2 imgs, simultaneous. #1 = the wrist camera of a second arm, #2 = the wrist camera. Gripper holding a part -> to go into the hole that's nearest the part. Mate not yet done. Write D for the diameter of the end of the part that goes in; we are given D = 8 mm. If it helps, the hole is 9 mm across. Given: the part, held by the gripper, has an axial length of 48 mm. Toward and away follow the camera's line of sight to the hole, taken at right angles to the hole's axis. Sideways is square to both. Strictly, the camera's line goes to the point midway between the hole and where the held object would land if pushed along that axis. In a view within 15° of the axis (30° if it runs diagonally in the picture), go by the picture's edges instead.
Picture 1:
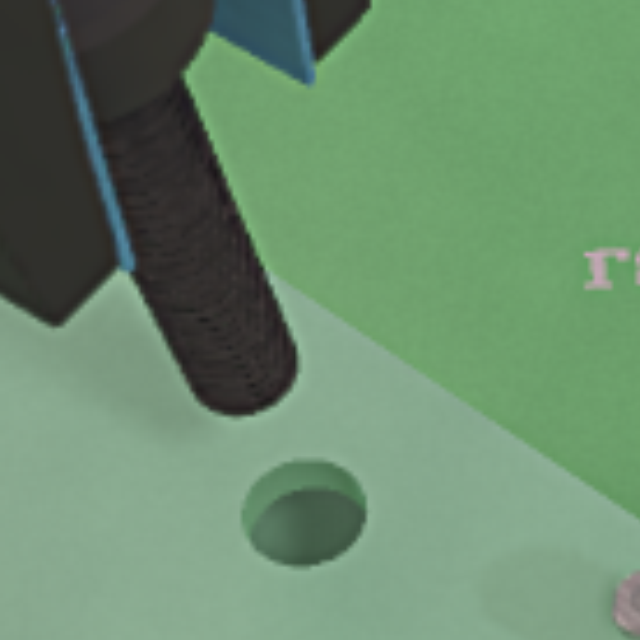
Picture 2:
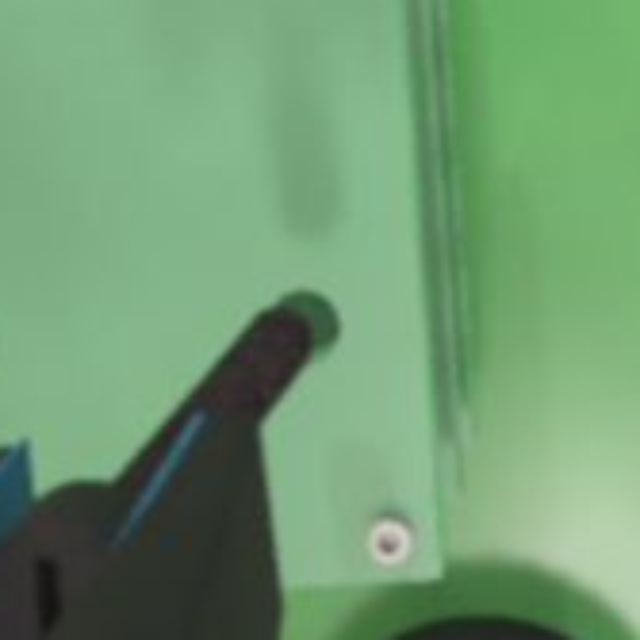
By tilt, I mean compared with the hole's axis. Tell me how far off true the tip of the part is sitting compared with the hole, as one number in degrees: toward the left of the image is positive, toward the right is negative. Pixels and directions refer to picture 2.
-6°
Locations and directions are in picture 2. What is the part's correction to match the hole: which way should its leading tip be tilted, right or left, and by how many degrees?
Left, 6 degrees
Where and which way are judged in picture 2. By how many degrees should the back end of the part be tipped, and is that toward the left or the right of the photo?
6°, toward the right.
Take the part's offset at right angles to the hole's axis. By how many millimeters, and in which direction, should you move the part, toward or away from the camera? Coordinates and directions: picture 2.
4.4 mm away from the camera
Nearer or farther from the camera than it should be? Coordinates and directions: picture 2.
nearer
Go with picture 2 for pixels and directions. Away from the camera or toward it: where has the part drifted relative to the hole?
Toward it
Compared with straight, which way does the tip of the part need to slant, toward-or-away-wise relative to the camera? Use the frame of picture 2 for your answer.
Away from the camera
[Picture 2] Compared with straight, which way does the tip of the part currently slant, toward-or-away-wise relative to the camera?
Toward the camera
